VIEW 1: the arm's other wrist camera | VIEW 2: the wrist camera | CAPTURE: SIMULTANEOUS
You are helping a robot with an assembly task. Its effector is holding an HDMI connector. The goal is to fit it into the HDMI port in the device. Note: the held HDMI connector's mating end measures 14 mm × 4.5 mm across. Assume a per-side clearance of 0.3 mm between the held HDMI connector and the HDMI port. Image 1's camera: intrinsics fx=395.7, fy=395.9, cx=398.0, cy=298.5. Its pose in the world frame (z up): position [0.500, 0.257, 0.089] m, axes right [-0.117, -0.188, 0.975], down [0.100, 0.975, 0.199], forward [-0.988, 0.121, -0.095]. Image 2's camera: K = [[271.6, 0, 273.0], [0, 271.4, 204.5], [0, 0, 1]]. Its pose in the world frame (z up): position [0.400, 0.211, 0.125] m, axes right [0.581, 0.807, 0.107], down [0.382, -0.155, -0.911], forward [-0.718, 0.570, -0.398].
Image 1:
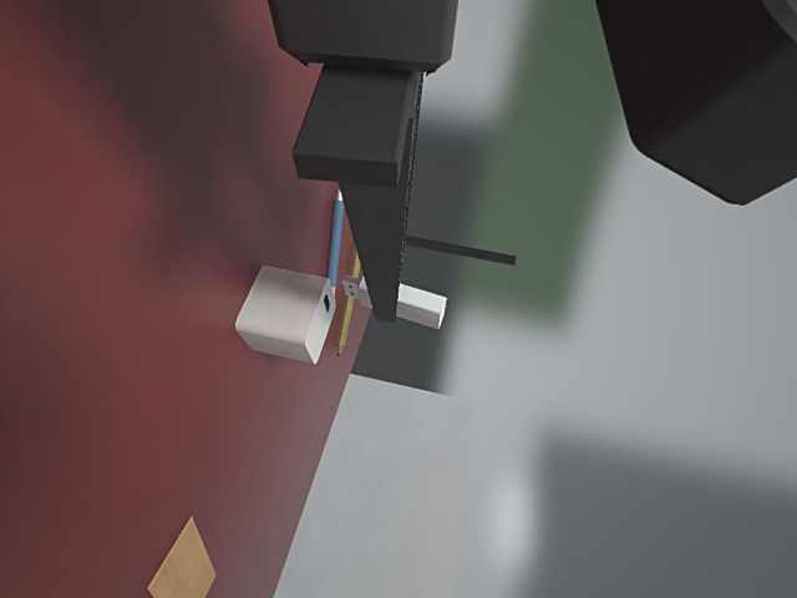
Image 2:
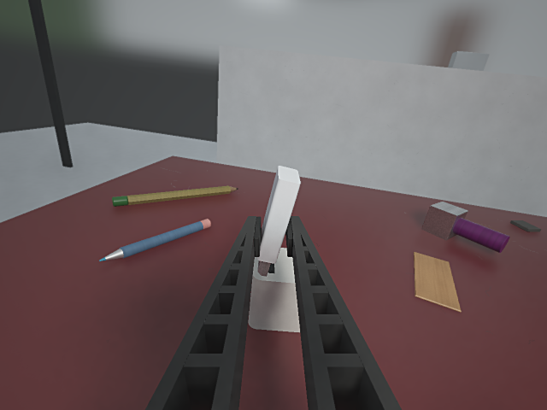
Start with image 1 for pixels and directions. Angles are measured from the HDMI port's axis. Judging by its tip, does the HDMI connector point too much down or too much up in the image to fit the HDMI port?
up

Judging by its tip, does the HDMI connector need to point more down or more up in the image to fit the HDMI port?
down

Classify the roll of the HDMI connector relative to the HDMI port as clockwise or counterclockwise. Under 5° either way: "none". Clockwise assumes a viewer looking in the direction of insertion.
none

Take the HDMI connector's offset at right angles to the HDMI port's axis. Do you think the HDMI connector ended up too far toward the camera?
Yes

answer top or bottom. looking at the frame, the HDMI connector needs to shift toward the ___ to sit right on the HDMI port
bottom

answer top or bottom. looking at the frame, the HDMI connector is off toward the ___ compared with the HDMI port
top

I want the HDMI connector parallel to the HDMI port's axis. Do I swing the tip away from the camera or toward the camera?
Toward

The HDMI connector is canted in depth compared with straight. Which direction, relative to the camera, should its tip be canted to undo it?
Toward the camera
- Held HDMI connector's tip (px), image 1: [345, 283]
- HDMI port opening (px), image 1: [327, 303]
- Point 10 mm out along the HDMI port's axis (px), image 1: [345, 307]
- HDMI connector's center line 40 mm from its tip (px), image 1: [424, 308]
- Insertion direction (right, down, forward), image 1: [-0.98, -0.20, 0.09]
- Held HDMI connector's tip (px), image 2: [262, 266]
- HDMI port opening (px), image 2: [270, 264]
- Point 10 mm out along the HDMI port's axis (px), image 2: [271, 249]
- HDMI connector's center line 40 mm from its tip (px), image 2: [283, 193]
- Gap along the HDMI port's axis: 10 mm
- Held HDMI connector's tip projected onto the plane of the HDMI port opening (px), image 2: [260, 283]
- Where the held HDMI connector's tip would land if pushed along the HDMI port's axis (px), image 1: [325, 279]
